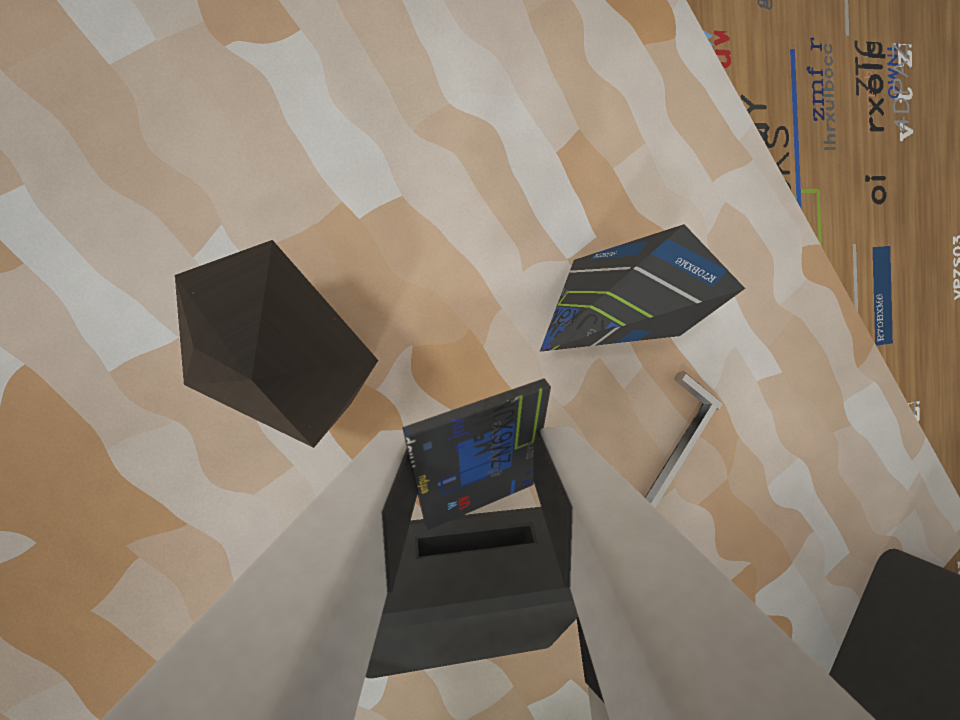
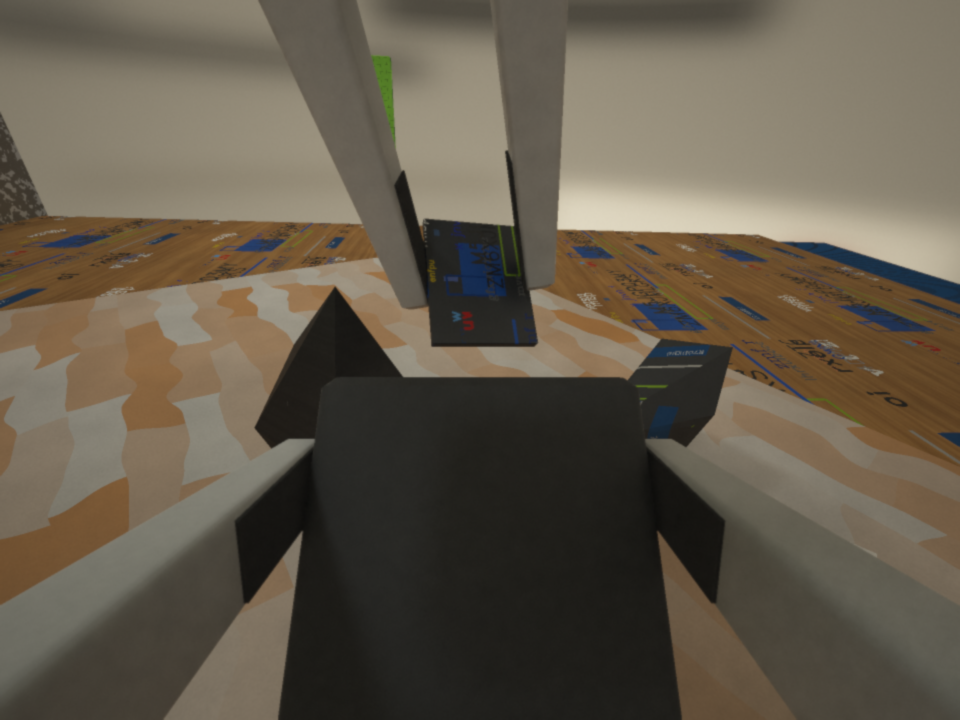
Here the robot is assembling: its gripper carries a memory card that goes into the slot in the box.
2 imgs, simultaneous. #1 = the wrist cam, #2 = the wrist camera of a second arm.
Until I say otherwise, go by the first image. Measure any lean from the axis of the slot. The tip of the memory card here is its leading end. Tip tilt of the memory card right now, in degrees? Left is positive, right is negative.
-6°
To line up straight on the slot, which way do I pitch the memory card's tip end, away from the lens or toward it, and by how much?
Toward the lens, 2°
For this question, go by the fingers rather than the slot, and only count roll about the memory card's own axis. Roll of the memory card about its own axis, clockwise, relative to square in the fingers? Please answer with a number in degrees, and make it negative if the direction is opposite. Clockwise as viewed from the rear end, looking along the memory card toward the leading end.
-23
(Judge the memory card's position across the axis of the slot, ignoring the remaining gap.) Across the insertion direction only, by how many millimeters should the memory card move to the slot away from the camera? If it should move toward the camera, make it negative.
-3 mm
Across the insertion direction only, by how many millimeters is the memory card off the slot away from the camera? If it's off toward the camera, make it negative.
+3 mm
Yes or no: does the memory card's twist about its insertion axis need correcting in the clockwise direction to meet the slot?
Yes
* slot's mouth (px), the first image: [476, 539]
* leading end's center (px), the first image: [480, 502]
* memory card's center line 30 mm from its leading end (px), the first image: [479, 413]
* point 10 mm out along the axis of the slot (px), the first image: [481, 519]
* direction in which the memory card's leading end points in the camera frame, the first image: [0.00, 0.71, 0.70]
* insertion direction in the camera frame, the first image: [-0.10, 0.72, 0.69]
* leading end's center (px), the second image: [486, 345]
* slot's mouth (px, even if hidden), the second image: [486, 394]
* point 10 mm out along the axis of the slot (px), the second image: [486, 348]
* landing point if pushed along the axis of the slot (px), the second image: [486, 397]
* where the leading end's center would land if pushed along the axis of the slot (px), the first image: [475, 527]
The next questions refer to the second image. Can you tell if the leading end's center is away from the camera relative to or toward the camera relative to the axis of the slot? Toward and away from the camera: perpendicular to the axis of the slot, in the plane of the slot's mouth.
away
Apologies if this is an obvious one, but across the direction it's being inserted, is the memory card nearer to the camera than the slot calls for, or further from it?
further
